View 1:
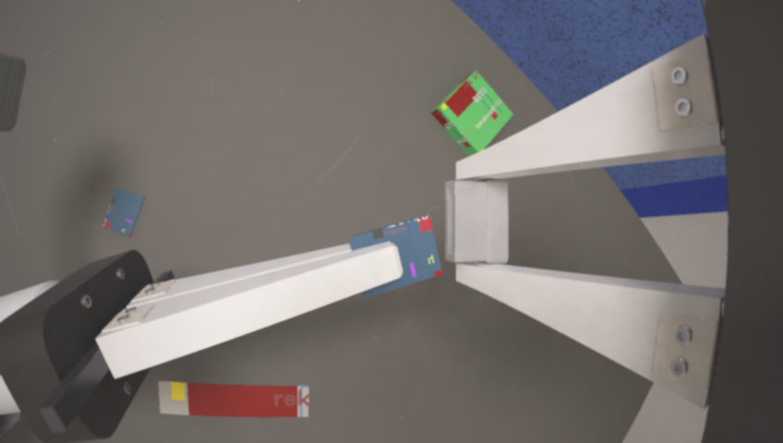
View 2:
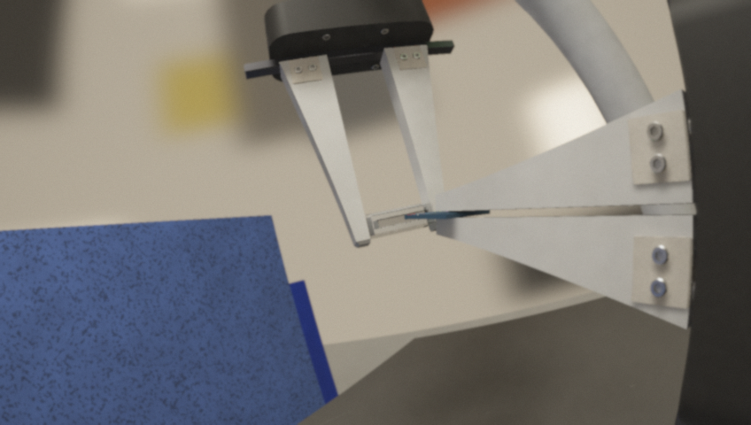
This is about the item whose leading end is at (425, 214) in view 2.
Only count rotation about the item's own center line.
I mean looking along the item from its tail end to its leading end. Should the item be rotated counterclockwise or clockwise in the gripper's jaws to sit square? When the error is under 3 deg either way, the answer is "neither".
clockwise
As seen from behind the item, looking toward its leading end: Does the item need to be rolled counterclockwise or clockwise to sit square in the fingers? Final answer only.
clockwise
